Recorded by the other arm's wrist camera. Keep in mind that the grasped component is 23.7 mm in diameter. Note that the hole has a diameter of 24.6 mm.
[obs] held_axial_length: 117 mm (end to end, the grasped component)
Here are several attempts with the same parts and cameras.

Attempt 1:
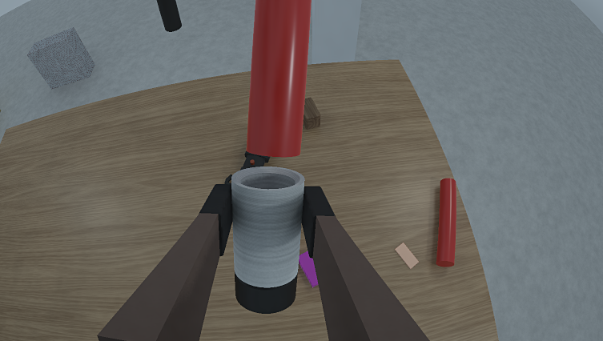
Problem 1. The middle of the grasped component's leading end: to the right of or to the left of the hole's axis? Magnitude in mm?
Right, 2.1 mm
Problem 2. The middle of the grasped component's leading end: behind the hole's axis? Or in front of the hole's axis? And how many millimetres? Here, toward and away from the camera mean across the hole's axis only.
Behind, 1.1 mm
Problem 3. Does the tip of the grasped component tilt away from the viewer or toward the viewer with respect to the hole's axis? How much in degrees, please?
Toward, 5°
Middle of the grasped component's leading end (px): [273, 151]
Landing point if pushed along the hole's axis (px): [272, 176]

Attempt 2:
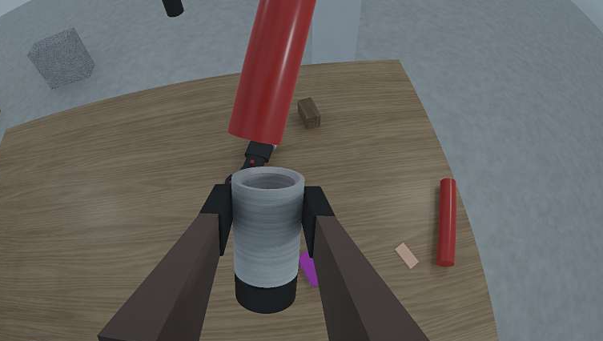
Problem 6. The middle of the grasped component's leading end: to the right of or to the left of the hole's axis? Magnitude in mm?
Left, 6.3 mm
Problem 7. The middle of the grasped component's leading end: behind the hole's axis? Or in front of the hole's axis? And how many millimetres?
Behind, 1.1 mm
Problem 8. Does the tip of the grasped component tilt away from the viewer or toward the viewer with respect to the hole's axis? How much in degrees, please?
Toward, 6°
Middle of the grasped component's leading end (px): [254, 137]
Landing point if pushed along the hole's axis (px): [253, 176]

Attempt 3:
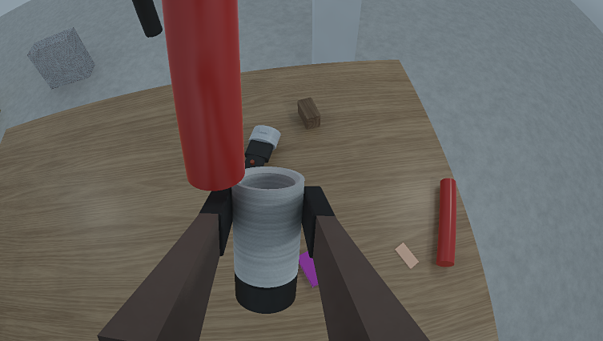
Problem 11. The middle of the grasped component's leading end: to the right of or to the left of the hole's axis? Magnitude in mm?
Left, 22.0 mm
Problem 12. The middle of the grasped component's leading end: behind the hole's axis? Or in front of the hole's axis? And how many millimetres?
In front, 11.9 mm
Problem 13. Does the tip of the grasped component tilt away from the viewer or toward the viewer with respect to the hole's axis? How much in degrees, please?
Away, 17°
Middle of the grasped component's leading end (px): [215, 172]
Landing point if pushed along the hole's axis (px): [216, 187]

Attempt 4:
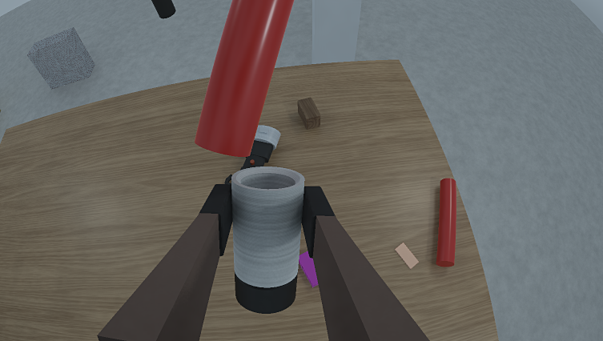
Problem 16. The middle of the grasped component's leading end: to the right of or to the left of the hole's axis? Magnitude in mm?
Left, 19.6 mm
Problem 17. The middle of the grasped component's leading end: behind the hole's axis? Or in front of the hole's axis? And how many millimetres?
In front, 5.6 mm
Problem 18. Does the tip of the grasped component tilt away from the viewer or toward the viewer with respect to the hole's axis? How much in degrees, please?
Toward, 3°
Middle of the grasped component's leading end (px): [222, 147]
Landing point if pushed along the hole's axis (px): [223, 182]

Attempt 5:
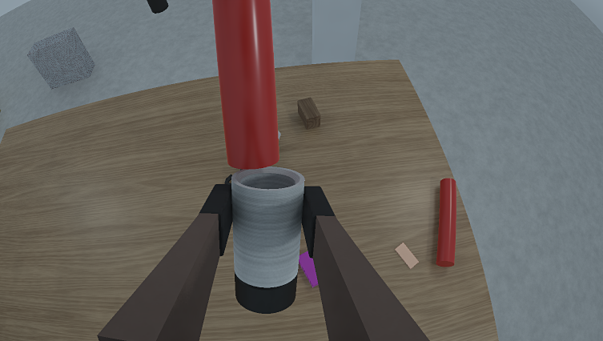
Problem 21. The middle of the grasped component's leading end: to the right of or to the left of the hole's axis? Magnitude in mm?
Left, 6.7 mm
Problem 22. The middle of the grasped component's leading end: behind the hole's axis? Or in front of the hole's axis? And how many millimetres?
Behind, 5.6 mm
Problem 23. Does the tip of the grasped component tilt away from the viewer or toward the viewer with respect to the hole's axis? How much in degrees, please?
Away, 4°
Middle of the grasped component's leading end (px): [253, 159]
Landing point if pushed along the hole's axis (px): [253, 173]

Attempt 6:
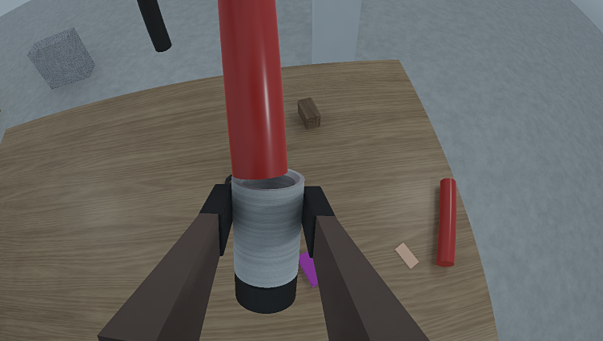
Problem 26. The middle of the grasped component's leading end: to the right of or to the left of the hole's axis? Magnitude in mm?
Left, 3.5 mm
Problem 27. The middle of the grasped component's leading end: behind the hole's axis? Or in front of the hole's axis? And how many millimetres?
In front, 5.6 mm
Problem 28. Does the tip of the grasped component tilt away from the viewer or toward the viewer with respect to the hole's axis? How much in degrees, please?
Toward, 5°
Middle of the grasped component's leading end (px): [260, 172]
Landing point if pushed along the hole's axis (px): [260, 181]

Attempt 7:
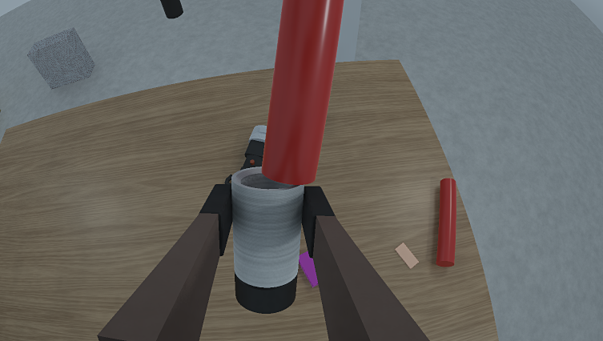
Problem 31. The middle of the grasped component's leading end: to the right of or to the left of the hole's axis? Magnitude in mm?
Right, 8.9 mm
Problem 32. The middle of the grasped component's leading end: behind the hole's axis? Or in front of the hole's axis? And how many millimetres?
In front, 2.7 mm
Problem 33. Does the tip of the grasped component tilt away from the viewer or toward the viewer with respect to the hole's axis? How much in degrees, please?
Away, 2°
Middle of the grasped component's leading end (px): [288, 173]
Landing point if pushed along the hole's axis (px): [288, 180]

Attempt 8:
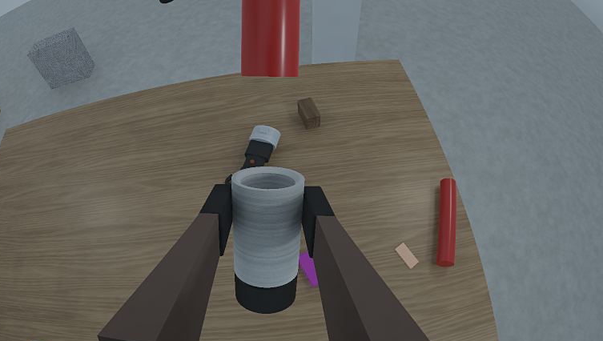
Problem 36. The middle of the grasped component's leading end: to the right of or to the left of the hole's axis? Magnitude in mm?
0.0 mm
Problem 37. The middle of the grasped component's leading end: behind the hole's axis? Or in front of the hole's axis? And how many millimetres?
0.0 mm
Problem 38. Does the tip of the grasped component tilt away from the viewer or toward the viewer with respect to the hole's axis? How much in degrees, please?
0°
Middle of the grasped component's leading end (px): [269, 76]
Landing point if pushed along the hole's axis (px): [268, 177]
